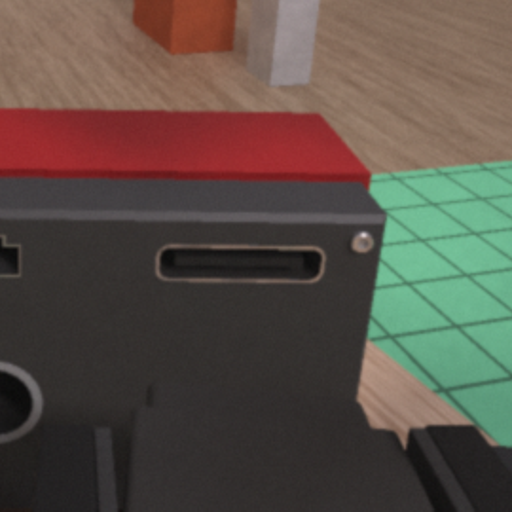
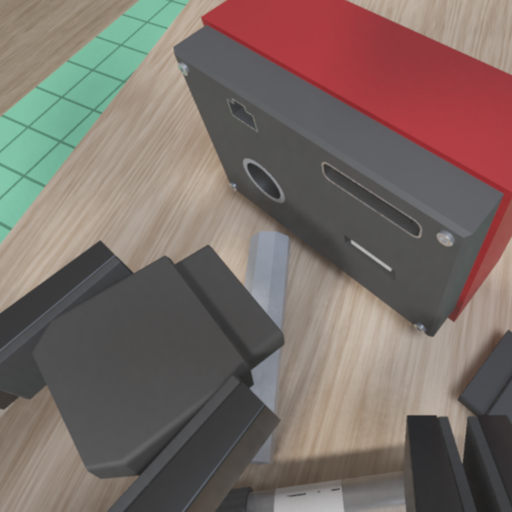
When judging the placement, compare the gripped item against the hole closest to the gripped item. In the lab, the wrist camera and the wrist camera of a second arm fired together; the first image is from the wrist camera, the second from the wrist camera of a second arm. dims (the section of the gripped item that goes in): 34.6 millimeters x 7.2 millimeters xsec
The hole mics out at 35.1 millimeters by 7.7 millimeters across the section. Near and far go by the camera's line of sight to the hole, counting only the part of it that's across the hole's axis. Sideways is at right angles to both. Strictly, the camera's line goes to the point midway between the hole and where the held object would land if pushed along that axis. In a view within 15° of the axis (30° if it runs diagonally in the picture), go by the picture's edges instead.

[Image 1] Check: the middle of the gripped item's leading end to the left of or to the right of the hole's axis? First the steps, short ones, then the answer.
Leading end at [252, 409], hole at [240, 263]
Gap along the axis ≈ 42.4 mm
Pushed straight in, it lands at [205, 264]
Its miss has a component of 33.0 px to the left
Scale that way ≈ 4.66 px/mm
Offset = 33.0 / 4.66 = 7.1 mm
Answer: Left
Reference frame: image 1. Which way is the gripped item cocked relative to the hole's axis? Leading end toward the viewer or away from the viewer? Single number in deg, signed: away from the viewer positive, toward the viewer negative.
12
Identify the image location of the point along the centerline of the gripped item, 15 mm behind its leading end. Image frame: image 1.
[263, 470]
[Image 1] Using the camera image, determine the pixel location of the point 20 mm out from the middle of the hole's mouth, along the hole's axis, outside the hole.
[263, 322]
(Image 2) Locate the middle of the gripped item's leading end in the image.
[244, 291]
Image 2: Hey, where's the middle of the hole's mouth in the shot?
[369, 198]
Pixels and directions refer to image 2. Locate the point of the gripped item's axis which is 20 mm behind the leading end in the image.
[174, 339]
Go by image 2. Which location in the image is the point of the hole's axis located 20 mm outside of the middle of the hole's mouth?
[323, 247]
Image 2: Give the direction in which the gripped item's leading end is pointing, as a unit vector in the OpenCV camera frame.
[0.75, -0.47, 0.46]
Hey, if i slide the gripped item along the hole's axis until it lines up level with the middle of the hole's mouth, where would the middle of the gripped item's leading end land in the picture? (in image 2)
[349, 186]
